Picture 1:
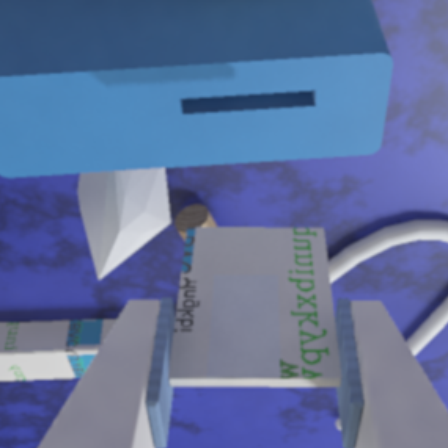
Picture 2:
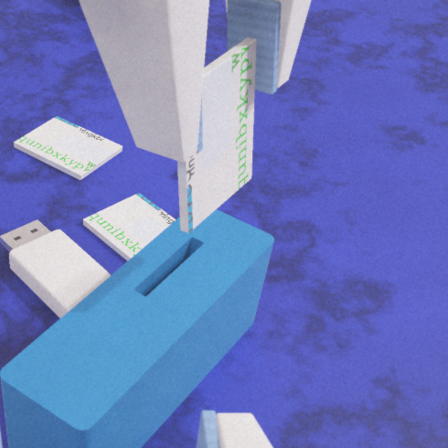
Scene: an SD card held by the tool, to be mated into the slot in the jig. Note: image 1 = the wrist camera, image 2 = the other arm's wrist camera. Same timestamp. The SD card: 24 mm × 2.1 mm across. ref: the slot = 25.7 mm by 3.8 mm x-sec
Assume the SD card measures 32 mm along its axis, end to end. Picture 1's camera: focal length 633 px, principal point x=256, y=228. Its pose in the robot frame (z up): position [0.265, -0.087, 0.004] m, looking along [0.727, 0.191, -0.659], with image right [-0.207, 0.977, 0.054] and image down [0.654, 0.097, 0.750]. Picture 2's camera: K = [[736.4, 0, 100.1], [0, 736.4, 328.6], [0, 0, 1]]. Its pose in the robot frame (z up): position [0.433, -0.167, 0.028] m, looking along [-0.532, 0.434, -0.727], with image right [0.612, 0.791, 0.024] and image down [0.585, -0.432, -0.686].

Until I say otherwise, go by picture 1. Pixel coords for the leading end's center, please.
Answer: x=255, y=231
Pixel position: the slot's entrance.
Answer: x=248, y=102
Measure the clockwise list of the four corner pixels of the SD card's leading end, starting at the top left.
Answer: x=187, y=226, x=323, y=226, x=322, y=235, x=188, y=235
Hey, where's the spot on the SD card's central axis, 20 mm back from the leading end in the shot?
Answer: x=255, y=317
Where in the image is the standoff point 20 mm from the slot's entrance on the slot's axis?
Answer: x=253, y=175
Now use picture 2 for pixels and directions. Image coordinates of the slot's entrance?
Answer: x=170, y=265
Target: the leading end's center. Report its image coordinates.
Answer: x=217, y=203
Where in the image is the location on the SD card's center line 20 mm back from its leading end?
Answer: x=217, y=120
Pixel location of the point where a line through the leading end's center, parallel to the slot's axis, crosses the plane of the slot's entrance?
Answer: x=203, y=283
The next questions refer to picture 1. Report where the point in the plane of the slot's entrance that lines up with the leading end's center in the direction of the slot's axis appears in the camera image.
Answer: x=249, y=142
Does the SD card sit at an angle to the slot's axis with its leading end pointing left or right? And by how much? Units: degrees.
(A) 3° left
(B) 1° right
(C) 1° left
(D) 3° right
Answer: D
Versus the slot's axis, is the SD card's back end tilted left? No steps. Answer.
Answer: yes
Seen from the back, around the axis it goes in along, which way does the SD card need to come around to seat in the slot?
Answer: Counterclockwise
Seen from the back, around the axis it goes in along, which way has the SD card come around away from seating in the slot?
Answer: Clockwise
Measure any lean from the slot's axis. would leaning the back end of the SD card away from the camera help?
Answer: yes
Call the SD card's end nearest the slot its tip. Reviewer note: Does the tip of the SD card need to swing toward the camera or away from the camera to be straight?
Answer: The tip needs to swing 8° toward the camera.
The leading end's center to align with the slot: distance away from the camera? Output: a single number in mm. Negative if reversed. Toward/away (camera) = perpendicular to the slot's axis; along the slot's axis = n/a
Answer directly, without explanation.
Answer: -10.0
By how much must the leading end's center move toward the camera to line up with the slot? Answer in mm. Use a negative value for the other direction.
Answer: 10.0
